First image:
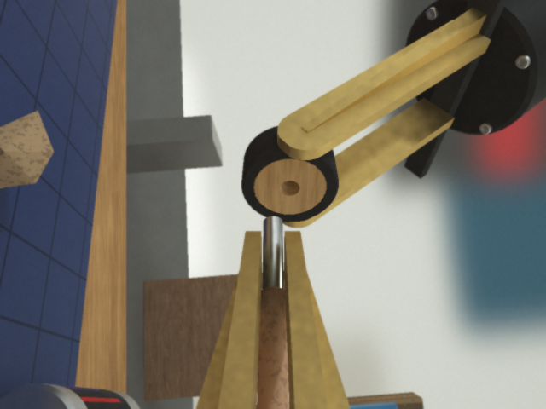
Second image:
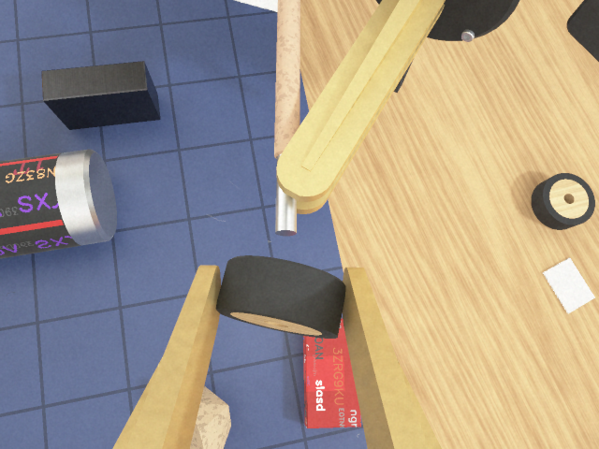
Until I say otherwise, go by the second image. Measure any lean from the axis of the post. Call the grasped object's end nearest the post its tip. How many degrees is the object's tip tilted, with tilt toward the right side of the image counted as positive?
11.7°
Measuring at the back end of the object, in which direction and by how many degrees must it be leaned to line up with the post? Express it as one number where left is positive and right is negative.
-11.7°
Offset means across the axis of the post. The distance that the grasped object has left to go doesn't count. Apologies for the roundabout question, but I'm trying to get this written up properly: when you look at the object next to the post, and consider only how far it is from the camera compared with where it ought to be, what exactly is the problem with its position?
It's too close to the camera
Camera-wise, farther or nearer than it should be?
Nearer
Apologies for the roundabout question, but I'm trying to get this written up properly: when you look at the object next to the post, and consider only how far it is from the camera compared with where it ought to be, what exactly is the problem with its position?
It's too close to the camera
